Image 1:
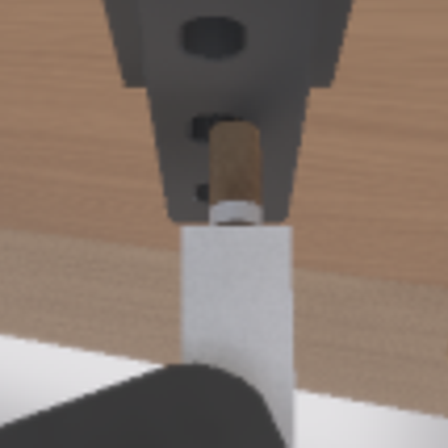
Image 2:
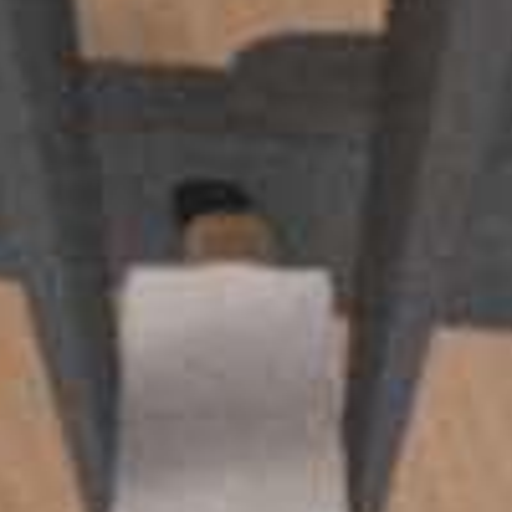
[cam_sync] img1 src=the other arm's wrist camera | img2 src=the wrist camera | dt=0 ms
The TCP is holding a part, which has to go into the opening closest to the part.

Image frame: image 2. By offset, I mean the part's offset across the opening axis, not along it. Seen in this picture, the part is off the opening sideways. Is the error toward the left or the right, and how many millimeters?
Toward the right, 3.1 mm

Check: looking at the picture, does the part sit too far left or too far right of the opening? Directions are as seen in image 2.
Too far right

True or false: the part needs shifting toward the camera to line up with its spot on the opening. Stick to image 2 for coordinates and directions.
True

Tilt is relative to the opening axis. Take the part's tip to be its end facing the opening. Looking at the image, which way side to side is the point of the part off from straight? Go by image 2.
Left

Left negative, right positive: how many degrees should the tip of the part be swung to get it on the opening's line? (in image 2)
6°

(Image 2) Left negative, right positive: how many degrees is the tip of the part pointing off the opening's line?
-6°
